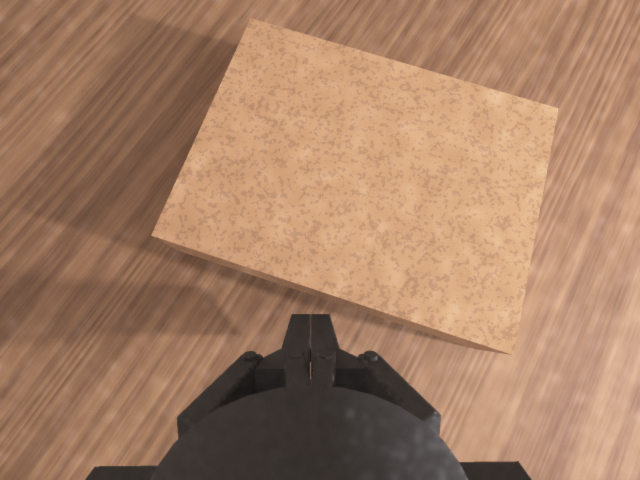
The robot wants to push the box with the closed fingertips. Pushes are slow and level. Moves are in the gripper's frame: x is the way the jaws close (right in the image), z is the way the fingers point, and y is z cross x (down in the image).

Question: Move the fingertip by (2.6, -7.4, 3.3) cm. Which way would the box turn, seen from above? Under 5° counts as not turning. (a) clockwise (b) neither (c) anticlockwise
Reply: b
